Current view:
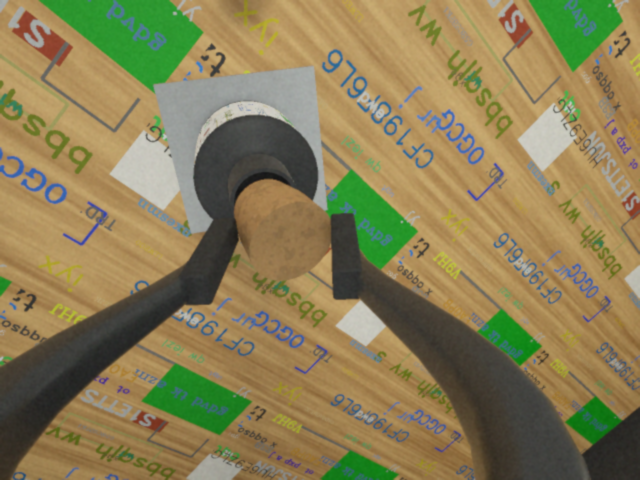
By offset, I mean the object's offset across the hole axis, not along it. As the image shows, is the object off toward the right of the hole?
No

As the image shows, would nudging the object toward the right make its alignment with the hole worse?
No

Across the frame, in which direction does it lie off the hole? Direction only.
left

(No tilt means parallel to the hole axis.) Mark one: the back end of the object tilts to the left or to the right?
right

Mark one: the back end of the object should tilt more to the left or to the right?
left

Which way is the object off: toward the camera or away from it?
Toward the camera, 11.6 mm.

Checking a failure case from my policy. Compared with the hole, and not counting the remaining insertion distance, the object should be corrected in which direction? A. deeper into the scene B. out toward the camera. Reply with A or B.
A

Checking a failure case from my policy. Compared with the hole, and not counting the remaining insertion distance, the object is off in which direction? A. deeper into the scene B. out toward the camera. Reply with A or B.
B

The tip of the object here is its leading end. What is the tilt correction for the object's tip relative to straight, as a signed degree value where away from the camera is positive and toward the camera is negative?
+11.5°

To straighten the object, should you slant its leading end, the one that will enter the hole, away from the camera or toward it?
away

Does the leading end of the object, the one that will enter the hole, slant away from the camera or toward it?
toward
